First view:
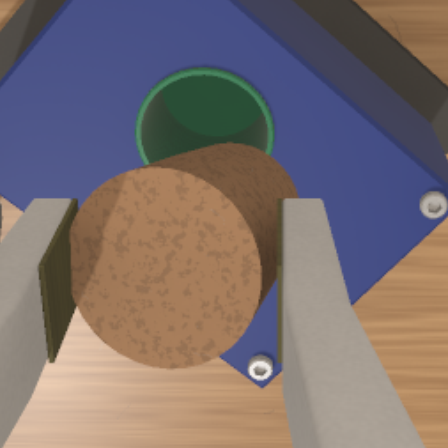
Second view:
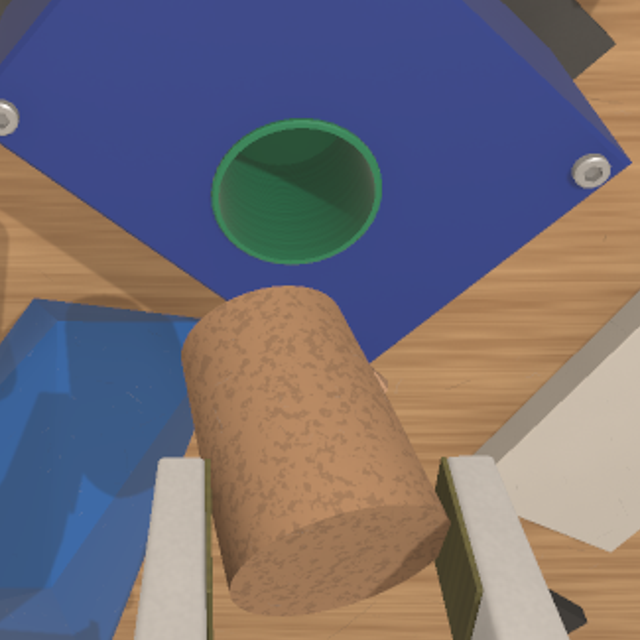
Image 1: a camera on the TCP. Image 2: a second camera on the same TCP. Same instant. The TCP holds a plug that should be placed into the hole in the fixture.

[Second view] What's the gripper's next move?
Swing the plug's rear end 12 degrees left and 14 degrees towards the camera, pivoting on its leading end. Move the plug 8.4 mm right. Then guide it straight in.
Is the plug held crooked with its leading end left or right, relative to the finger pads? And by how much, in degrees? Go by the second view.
Left, 13 degrees
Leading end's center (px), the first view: (233, 211)
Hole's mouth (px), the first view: (204, 135)
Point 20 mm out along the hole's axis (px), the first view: (196, 172)
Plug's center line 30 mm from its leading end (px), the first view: (175, 257)
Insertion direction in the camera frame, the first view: [0.00, -0.35, 0.93]
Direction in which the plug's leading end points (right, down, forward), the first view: [0.23, -0.13, 0.96]
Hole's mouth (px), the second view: (296, 197)
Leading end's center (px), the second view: (262, 341)
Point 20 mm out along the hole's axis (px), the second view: (306, 261)
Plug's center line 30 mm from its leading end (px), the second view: (326, 522)
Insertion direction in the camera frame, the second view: [0.02, -0.58, 0.81]
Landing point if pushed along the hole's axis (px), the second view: (250, 201)
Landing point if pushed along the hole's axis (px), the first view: (242, 132)
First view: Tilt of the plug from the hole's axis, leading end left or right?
Right
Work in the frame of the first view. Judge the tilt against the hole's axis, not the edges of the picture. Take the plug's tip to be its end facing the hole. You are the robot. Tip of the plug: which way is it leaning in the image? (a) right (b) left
a
